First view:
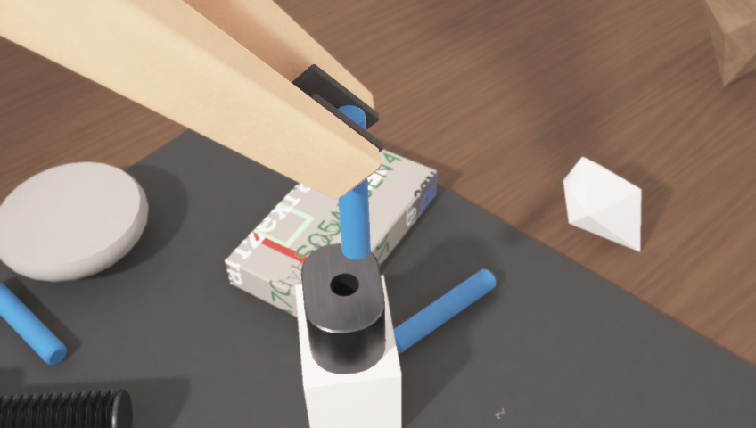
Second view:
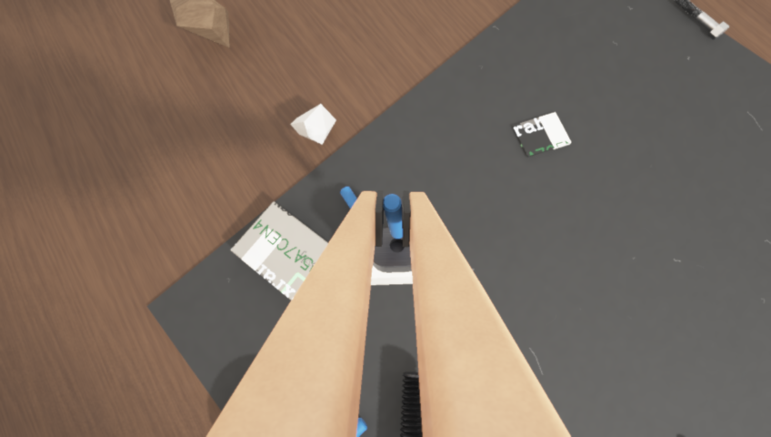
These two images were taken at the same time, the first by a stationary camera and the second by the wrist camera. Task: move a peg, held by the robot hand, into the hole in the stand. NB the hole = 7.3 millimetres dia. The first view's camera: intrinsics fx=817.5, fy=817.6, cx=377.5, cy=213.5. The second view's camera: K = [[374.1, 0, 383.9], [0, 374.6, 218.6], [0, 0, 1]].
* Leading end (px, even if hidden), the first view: (356, 251)
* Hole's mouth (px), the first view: (344, 284)
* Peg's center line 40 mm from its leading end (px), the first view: (348, 113)
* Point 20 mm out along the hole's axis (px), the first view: (340, 230)
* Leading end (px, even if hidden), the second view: (397, 231)
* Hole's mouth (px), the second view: (397, 245)
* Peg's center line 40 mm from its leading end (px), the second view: (391, 202)
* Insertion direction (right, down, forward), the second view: [0.02, 0.29, 0.96]
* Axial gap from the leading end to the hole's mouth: 12 mm
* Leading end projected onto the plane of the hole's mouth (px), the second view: (397, 238)
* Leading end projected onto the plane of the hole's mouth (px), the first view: (358, 283)
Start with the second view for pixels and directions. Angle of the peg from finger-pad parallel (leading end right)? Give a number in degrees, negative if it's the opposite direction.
4
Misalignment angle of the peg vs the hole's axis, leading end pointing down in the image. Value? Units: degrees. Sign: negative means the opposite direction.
0
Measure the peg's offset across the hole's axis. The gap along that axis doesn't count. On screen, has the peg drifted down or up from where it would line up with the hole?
Up
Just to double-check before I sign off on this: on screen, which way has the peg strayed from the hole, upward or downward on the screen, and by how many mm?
Upward, 3 mm
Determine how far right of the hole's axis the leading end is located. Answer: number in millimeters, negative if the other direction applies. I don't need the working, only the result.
0
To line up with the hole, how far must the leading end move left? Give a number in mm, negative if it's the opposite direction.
0
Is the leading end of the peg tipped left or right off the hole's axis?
Right
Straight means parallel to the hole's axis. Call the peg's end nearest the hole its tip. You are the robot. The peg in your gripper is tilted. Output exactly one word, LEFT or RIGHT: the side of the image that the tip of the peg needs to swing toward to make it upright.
LEFT
